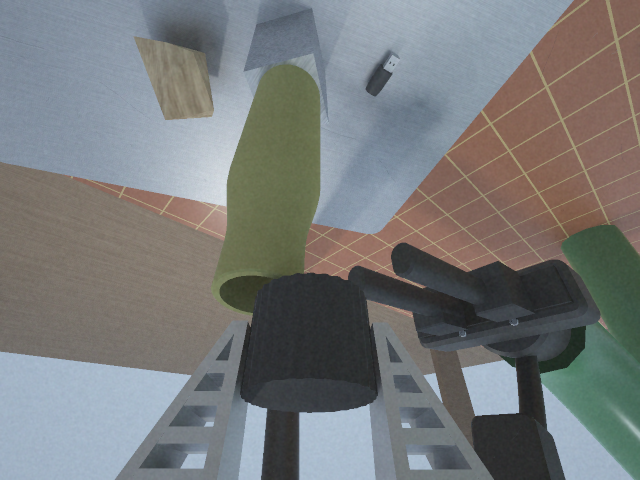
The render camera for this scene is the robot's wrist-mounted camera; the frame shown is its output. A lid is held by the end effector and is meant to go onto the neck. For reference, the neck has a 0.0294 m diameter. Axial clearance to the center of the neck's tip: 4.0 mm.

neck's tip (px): [257, 296]
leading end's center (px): [311, 303]
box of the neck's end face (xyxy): [212, 271, 300, 316]
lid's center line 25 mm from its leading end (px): [309, 393]
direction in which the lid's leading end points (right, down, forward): [0.00, -0.75, 0.66]
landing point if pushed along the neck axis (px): [311, 292]
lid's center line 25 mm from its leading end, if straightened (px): [309, 393]
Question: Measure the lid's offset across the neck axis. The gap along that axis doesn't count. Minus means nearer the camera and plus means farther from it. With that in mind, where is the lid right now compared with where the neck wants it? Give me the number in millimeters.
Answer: -4.8 mm
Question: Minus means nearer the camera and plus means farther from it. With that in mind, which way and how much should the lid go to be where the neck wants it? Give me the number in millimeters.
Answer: +4.8 mm
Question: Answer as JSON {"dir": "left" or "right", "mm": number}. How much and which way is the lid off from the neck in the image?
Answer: {"dir": "right", "mm": 16.9}
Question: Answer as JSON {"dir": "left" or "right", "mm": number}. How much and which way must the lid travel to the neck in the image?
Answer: {"dir": "left", "mm": 16.9}
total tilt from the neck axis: 0 degrees
